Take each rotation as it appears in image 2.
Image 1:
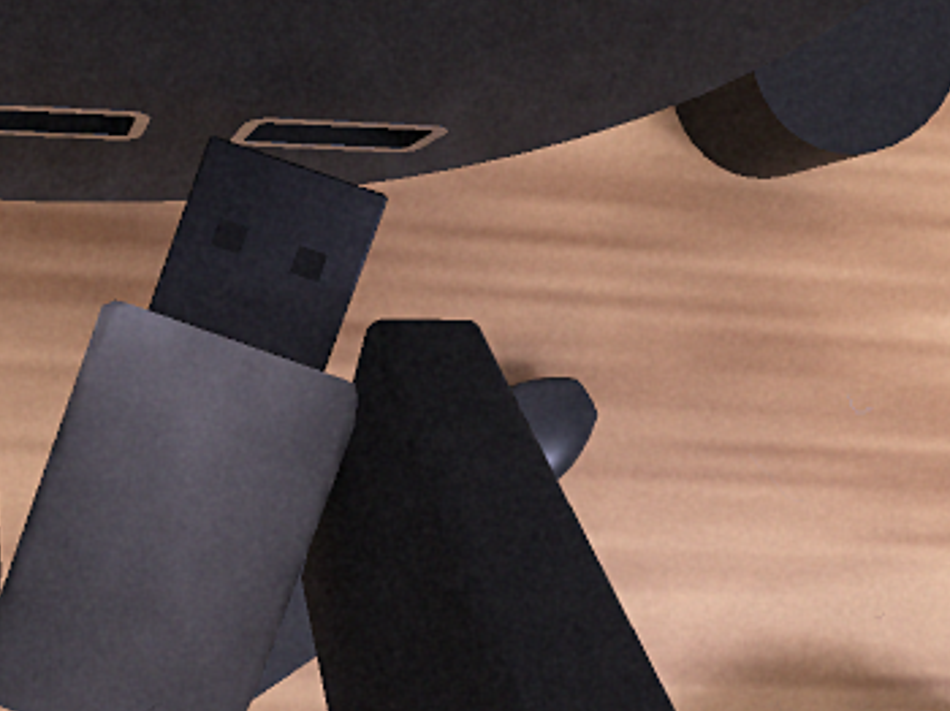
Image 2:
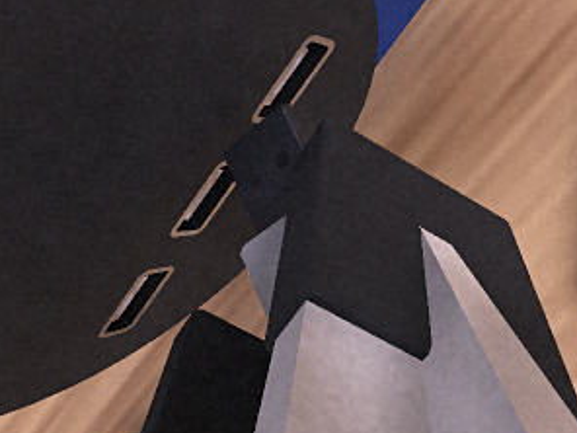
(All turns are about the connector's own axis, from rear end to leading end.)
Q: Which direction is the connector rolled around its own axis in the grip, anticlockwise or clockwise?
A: Anticlockwise
